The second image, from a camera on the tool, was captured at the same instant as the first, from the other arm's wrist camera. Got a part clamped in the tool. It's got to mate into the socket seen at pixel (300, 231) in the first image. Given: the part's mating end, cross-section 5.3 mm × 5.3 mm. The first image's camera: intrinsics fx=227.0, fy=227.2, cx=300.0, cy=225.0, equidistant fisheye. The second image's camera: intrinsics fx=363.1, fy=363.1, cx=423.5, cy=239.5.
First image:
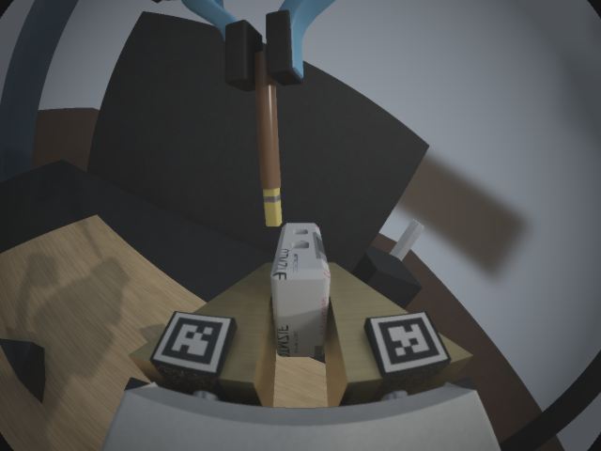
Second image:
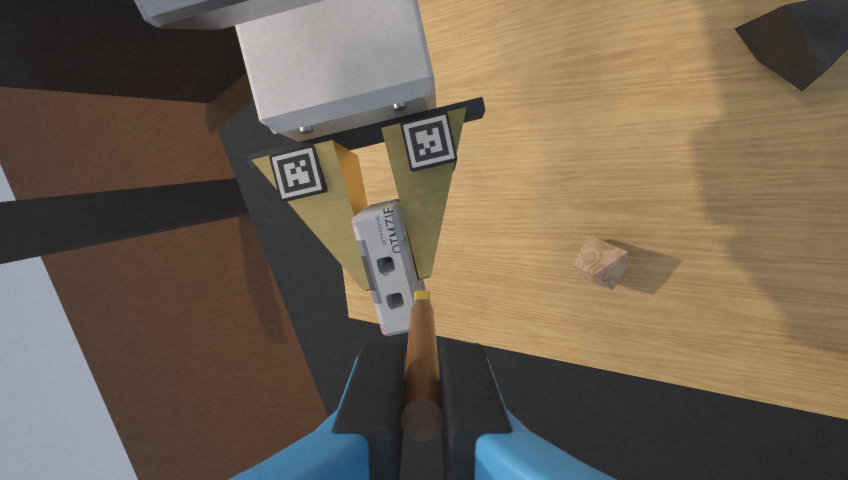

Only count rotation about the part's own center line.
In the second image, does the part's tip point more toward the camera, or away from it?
away
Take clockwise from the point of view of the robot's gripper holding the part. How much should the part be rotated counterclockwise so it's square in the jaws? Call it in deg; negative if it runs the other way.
0
